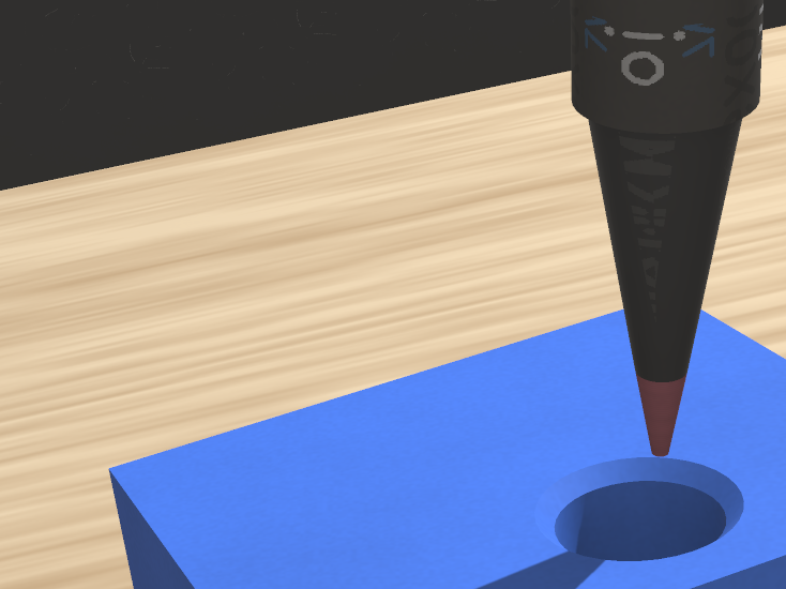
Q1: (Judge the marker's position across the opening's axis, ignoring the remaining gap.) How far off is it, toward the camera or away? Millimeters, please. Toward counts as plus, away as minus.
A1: +1.8 mm

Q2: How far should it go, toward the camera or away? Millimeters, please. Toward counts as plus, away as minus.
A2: -1.8 mm

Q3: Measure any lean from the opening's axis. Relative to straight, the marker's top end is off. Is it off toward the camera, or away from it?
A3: toward

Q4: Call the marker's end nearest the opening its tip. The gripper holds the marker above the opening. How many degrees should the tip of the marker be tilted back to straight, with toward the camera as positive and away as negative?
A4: +3.8°

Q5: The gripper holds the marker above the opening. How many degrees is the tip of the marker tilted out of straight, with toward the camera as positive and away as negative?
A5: -3.8°

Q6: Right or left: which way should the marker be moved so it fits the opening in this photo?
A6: left

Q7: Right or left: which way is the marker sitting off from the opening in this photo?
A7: right

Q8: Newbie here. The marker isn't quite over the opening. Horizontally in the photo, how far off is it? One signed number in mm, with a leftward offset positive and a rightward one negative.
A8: -2.7 mm

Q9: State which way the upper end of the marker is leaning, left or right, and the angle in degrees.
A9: Right, 4.8 degrees

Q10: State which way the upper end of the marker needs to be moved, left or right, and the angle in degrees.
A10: Left, 4.8 degrees
